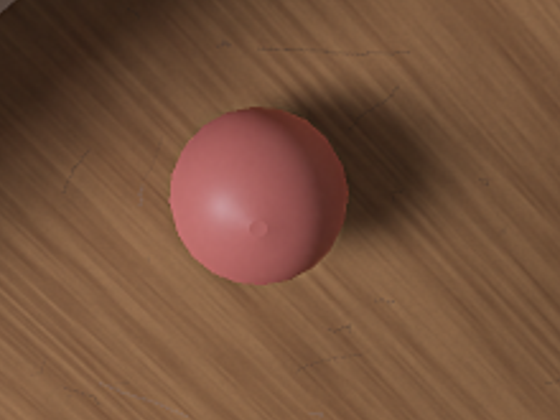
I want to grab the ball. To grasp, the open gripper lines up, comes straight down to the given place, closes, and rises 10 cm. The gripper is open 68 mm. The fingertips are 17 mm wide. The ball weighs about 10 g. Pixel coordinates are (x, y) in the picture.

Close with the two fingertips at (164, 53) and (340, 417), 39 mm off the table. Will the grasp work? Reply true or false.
false
